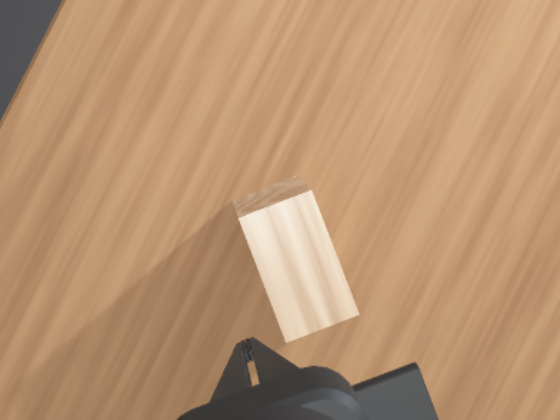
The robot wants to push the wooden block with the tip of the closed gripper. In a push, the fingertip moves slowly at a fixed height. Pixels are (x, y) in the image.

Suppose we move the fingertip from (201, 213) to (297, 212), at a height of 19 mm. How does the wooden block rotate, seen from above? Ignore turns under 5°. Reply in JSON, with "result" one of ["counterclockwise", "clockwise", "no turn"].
{"result": "clockwise"}
